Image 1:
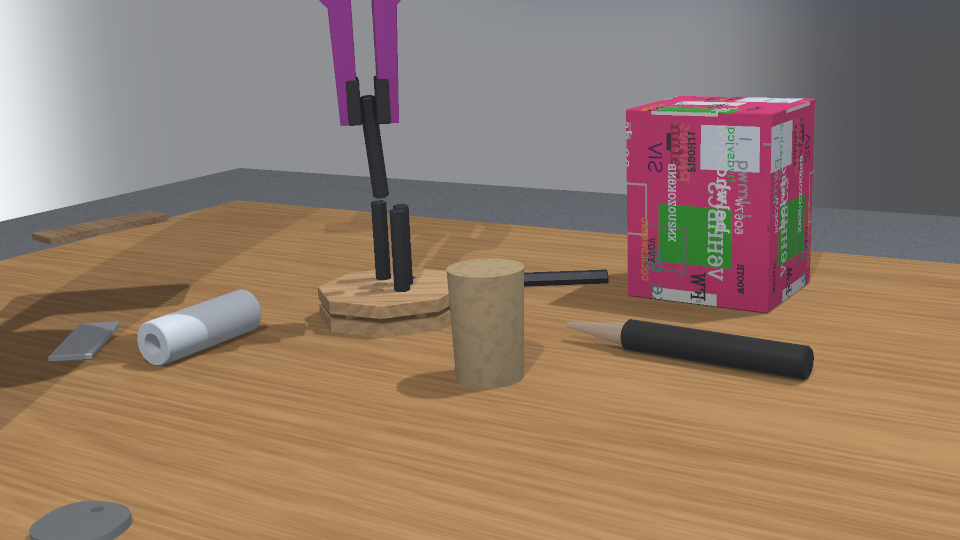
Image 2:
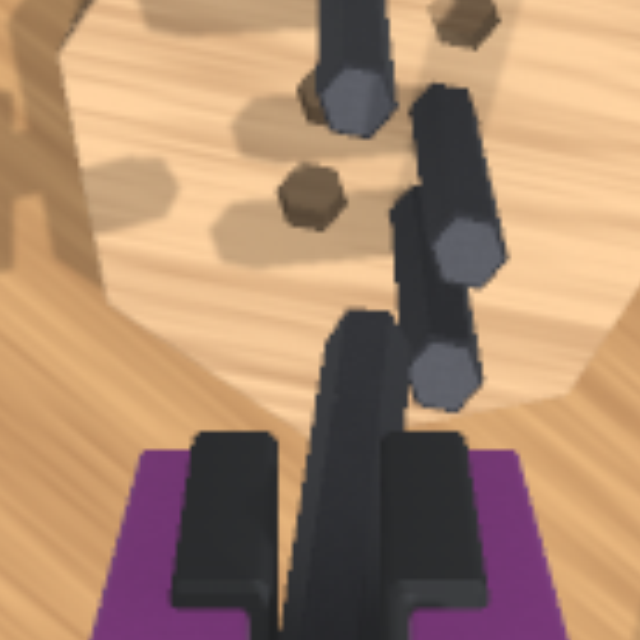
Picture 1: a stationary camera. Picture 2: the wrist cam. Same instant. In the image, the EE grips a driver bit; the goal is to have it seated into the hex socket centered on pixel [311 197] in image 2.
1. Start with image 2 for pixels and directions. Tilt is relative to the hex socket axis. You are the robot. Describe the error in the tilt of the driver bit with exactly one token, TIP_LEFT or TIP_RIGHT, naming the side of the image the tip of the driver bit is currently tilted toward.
TIP_RIGHT

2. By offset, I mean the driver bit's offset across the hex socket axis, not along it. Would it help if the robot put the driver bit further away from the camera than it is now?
Yes

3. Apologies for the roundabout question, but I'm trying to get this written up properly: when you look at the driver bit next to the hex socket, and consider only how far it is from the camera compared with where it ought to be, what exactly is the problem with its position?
It's too close to the camera

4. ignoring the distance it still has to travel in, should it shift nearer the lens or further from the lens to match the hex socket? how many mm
further from the lens, 3.0 mm

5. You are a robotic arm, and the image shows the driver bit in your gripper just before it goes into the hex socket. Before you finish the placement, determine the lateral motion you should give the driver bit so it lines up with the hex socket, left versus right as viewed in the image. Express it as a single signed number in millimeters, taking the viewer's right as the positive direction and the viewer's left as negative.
-5.3 mm

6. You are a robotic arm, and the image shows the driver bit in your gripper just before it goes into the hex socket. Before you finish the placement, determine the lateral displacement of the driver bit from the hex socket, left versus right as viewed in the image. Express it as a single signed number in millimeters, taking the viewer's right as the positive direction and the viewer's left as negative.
+5.3 mm

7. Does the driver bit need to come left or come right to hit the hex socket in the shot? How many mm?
Left, 5.3 mm

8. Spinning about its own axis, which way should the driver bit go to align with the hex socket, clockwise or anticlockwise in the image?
It should go clockwise.

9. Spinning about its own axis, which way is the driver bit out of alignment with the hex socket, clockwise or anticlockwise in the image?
It's out anticlockwise.

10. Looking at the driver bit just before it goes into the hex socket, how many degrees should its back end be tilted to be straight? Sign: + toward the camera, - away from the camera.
+6.2°

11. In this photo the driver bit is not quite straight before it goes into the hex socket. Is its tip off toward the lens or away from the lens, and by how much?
Toward the lens, 6.2°
